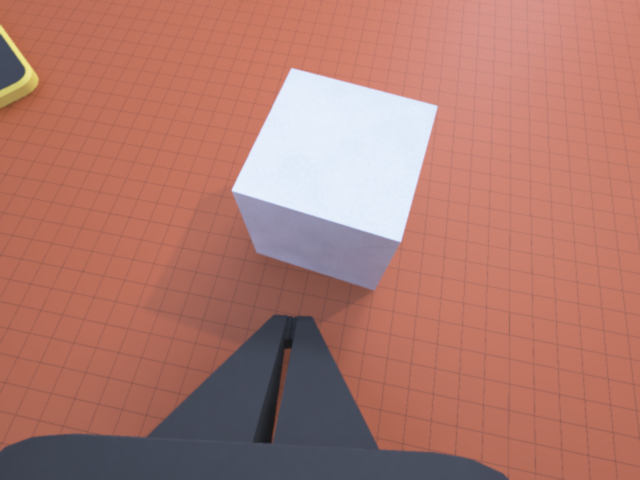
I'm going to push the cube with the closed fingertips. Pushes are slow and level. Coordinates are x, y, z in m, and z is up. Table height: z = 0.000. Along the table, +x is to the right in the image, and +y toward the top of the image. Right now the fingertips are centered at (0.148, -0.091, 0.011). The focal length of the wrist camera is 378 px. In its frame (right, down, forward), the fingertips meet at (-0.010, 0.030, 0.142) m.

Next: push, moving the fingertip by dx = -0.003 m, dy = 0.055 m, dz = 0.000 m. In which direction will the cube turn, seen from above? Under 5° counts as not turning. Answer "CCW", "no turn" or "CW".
CW
